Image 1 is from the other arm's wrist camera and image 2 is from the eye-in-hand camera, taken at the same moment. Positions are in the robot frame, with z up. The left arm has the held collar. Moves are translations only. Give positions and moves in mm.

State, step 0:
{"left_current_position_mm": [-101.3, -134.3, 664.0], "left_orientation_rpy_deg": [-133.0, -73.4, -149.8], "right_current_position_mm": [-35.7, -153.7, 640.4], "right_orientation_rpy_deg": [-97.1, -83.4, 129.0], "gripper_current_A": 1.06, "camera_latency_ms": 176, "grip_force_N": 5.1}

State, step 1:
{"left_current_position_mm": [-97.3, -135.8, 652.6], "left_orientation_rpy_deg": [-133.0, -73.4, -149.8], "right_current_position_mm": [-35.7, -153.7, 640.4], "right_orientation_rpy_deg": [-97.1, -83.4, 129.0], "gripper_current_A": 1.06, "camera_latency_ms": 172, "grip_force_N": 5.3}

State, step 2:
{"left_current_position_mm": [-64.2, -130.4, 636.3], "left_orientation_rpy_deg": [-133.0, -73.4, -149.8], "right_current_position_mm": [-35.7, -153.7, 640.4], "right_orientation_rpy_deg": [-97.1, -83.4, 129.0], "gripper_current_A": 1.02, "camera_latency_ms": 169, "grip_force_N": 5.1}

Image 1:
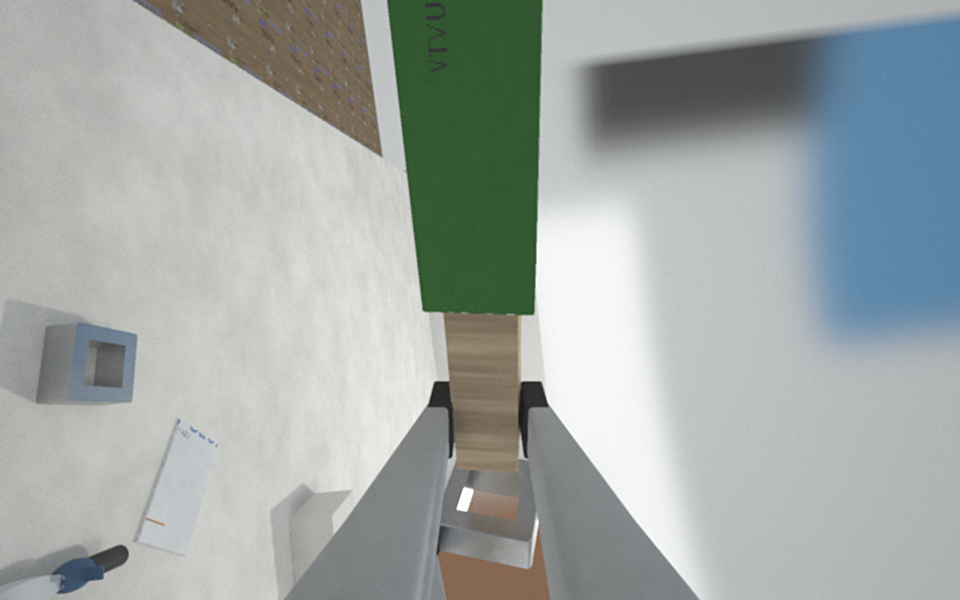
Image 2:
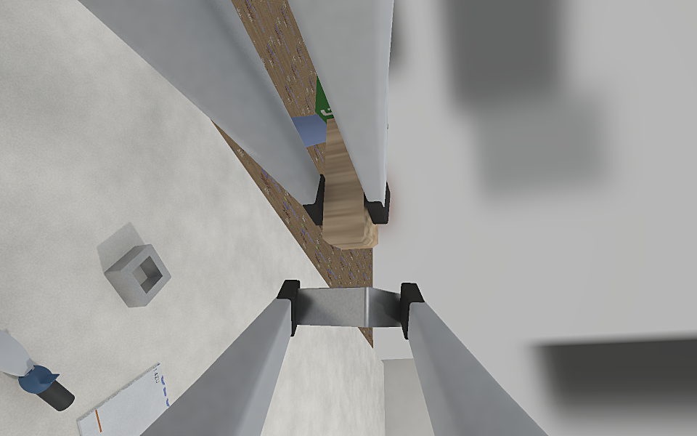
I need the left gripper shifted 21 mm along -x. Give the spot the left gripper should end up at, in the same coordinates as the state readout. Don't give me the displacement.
[-85.2, -130.4, 636.3]
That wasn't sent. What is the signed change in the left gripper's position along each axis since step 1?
[33.1, 5.4, -16.3]
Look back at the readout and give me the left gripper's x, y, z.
[-64.2, -130.4, 636.3]
